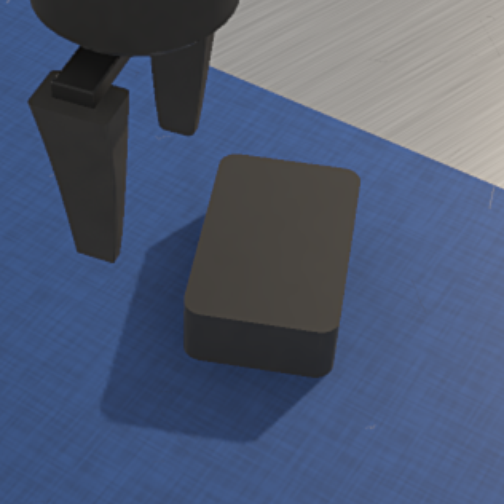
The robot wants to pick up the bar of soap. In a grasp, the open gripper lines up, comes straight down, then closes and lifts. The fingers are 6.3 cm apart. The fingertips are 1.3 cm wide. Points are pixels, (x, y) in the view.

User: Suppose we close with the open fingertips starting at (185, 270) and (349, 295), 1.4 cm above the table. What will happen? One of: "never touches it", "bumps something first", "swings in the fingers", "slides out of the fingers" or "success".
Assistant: success
